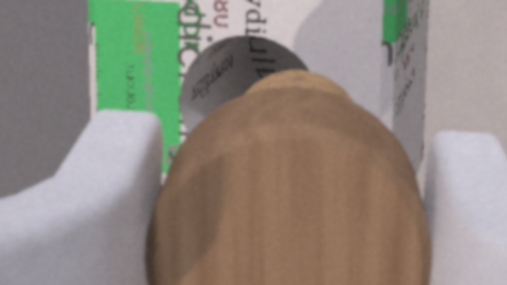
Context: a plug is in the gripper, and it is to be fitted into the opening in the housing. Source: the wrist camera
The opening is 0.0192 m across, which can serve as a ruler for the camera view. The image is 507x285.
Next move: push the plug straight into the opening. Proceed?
Not yet. Tilt the plug's rear end 12 degrees to the left, pivoting on its leading end. Move the plug 8.7 mm to the left. Then guide it straight in.
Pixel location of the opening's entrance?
(249, 106)
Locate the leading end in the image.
(296, 133)
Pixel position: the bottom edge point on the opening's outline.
(250, 176)
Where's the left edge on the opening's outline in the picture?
(179, 102)
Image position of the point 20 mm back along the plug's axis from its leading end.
(292, 198)
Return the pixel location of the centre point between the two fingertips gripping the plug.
(292, 196)
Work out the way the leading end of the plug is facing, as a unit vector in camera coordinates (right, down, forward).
[0.00, -0.21, 0.98]
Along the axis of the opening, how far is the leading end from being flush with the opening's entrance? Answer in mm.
10.6 mm
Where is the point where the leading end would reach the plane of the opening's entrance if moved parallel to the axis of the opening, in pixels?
(315, 107)
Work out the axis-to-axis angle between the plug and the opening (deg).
12
